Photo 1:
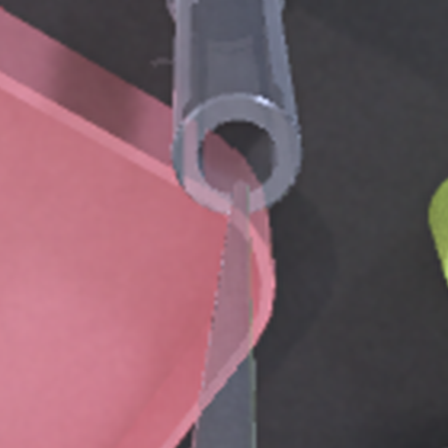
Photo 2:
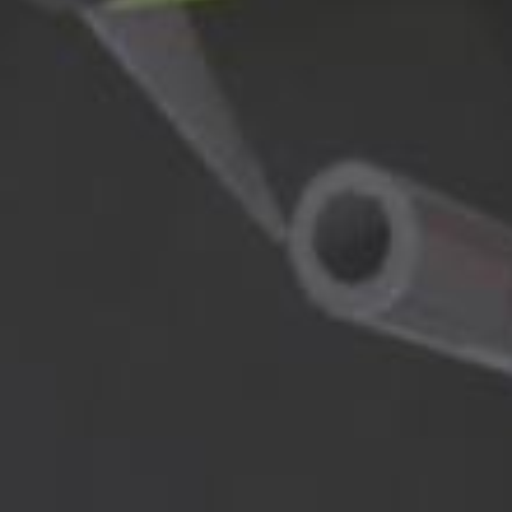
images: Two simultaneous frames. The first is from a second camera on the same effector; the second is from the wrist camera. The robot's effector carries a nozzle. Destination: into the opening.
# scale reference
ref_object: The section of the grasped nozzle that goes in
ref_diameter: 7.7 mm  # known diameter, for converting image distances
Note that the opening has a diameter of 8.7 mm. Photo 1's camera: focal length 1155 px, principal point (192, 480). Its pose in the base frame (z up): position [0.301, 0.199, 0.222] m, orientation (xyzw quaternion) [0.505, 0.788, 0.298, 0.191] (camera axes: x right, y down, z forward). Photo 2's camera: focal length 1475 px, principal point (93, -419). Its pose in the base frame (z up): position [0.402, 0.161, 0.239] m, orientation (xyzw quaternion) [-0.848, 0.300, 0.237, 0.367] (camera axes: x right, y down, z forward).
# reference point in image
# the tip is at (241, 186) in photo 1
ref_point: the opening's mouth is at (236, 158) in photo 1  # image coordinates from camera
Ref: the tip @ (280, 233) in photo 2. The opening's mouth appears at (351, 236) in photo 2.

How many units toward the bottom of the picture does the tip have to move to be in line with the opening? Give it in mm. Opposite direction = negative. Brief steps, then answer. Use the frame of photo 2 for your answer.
Tip at (280, 233), opening at (351, 236)
Gap along the axis ≈ 10.6 mm
Pushed straight in, it lands at (340, 255)
Its miss has a component of 22.5 px toward the bottom of the picture
Scale that way ≈ 11.07 px/mm
Offset = 22.5 / 11.07 = 2.0 mm
Final answer: -2.0

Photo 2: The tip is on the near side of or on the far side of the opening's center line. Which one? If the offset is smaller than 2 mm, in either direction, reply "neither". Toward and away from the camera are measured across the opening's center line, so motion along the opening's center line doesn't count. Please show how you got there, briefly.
Photo 2: tip at (280, 233), opening at (351, 236)
Photo 1: tip at (241, 186), opening at (236, 158)
Let g be the gap along the axis, d the offset away from photo 2's camera, and s the offset downward in photo 2
s ≈ 2.0 mm
In photo 2 it looks 6.1 mm out along the axis: 0.53 g + 0.85 d - 0.01 s = 6.1
In photo 1 it looks 0.3 mm across the axis (right is positive): 0.99 d - 0.16 s = 0.3
Solving: g = 10.5 mm, d = 0.6 mm
Final answer: neither

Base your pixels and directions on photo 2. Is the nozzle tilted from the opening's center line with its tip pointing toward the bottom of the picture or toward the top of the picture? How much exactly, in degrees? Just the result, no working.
down, 18°

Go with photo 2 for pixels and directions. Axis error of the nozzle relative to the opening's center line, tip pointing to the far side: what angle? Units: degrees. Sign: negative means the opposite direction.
9
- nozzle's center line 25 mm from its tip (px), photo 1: (227, 394)
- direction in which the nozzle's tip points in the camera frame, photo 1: [0.07, -0.87, 0.48]
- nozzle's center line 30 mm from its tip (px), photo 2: (167, 60)
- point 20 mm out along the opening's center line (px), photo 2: (234, 189)
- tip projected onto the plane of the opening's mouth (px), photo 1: (238, 139)

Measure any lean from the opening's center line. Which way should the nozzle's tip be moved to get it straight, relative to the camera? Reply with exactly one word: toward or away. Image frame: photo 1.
away

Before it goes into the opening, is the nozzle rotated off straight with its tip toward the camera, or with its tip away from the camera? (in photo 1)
It's rotated with its tip toward the camera.
